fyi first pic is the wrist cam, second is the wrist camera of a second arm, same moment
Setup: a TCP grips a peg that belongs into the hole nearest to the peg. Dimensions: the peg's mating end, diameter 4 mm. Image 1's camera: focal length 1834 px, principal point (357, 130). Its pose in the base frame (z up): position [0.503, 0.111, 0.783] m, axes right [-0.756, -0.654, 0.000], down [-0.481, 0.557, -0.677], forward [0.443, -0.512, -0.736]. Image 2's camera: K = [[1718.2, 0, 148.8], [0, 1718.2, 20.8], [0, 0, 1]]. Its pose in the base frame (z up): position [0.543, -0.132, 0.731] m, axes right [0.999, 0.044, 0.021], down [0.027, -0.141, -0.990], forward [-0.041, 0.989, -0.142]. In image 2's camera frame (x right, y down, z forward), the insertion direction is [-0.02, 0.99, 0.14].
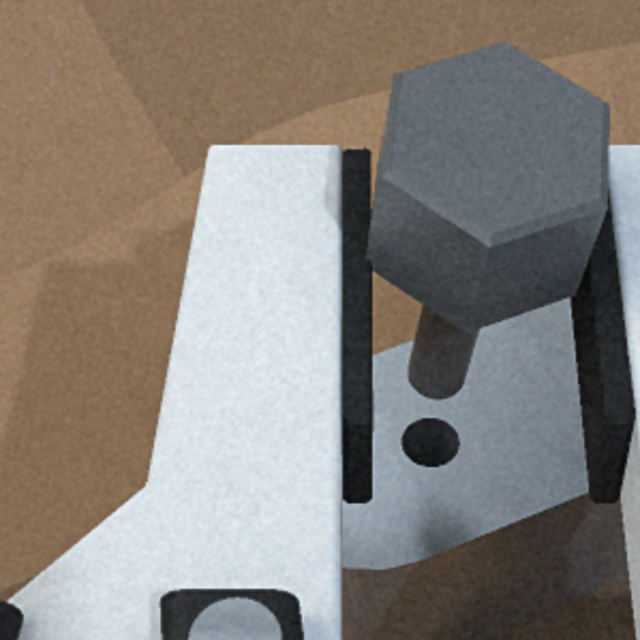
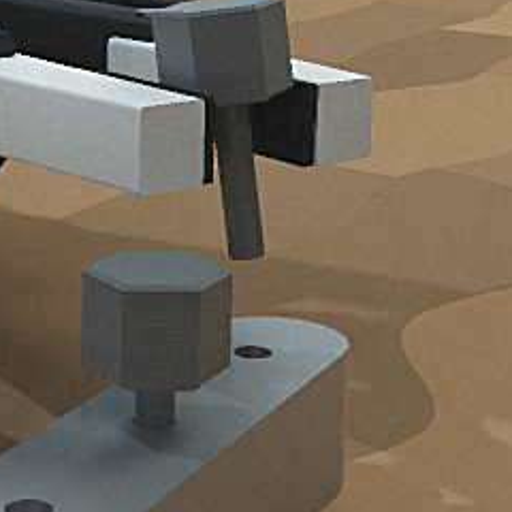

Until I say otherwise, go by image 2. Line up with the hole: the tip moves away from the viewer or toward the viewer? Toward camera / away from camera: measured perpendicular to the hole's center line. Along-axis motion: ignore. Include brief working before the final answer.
Image 2: tip at (247, 255), hole at (252, 352)
Image 1: tip at (436, 373), hole at (430, 442)
Let g be the gap along the axis, d the offset away from image 2's camera, and s the offset to the right in image 2
s ≈ -1.0 mm
In image 2 it looks 10.5 mm out along the axis: 0.95 g + 0.32 d = 10.5
In image 1 it looks 4.7 mm out along the axis: 0.54 g - 0.66 d + 0.52 s = 4.7
Solving: g = 10.8 mm, d = 0.9 mm
Answer: toward

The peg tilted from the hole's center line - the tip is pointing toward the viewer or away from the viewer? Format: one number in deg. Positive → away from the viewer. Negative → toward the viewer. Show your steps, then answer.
If it were straight, the peg would be seen about 74° from end-on
It's seen about 76° from end-on
Its top leans 76 - 74 = 2° away from the viewer, so its tip points toward the viewer
Answer: -2

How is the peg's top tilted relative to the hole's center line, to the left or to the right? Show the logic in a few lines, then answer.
Tip at (247, 255)
20 mm back along its center line: (226, 77)
If it were straight, that would be at (252, 77)
The difference has a component of 26.5 px to the left
At about 9.18 px/mm, that's 26.5 / 9.18 = 2.9 mm
Its top leans asin(2.9 / 20) = 8° that way, so its tip points to the right
Answer: left
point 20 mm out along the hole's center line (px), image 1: (439, 274)
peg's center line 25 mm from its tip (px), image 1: (491, 167)
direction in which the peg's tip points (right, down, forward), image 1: [-0.09, 0.59, 0.80]
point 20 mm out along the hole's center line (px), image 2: (258, 176)
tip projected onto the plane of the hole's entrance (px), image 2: (244, 348)
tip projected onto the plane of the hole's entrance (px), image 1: (431, 458)

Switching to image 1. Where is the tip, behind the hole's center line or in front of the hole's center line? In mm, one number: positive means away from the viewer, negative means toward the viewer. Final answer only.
-1.4

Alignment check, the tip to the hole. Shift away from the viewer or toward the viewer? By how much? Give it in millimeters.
away, 1.4 mm
